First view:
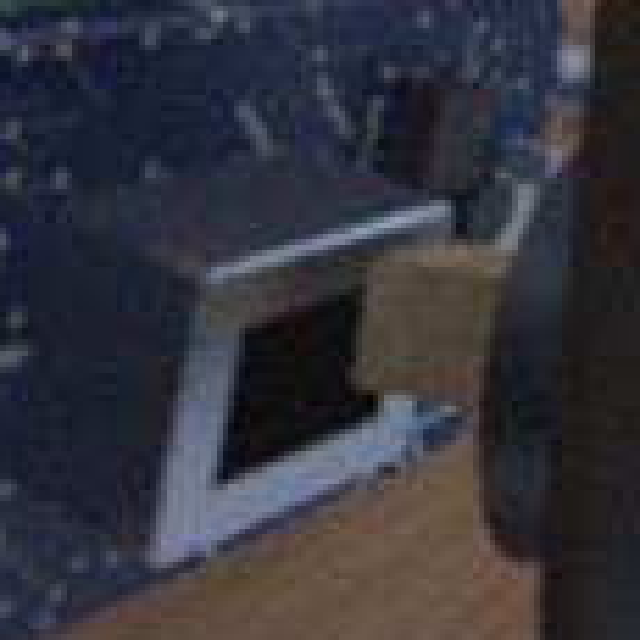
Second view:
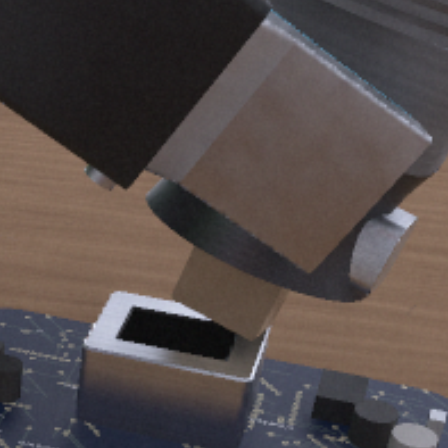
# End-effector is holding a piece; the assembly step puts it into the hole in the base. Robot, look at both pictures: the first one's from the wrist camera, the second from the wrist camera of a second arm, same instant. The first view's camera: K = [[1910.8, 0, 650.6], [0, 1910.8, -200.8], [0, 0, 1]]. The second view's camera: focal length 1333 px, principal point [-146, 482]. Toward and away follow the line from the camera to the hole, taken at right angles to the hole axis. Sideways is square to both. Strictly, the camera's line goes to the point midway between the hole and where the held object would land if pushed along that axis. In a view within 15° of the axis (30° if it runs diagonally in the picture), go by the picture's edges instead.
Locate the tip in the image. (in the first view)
[402, 309]
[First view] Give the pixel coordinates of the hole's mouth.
[315, 375]
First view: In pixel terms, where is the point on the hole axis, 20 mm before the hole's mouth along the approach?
[543, 491]
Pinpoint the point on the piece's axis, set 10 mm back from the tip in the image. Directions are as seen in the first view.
[532, 333]
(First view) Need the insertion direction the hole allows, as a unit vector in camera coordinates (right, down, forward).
[-0.84, -0.23, 0.49]
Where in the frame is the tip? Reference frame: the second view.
[220, 313]
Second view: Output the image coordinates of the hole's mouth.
[178, 332]
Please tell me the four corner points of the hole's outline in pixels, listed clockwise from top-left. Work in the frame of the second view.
[134, 307], [238, 327], [225, 359], [117, 338]
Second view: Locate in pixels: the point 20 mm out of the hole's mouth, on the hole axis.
[196, 220]
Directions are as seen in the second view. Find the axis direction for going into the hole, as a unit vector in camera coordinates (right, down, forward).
[0.00, 0.80, 0.60]
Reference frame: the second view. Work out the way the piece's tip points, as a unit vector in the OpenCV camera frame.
[-0.27, 0.79, 0.55]
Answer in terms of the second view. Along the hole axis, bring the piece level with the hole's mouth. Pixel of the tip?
[217, 326]
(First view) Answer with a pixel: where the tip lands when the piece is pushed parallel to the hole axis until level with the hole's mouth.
[377, 297]
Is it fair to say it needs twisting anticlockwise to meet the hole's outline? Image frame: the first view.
Yes
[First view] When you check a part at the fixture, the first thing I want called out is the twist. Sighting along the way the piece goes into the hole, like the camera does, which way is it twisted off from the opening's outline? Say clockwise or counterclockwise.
clockwise
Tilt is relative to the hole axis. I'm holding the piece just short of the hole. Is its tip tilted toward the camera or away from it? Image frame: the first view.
Toward the camera.
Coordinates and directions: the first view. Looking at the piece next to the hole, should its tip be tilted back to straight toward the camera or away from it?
Its tip should be tilted back away from the camera.
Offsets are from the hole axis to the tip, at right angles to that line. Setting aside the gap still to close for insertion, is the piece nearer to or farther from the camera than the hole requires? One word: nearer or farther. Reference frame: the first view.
farther
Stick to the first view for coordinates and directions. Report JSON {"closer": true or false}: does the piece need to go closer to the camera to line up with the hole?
{"closer": true}
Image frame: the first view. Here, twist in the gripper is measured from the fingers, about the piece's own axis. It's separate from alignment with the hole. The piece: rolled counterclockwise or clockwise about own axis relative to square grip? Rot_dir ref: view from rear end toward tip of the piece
Clockwise
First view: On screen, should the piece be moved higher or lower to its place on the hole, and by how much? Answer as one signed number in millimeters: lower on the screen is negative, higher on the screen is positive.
-6.7 mm
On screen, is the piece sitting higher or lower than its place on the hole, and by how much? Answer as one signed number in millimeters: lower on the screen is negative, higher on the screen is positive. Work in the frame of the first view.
+6.7 mm
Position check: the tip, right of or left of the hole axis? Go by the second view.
Right
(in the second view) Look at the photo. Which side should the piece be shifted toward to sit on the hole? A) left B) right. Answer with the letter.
A
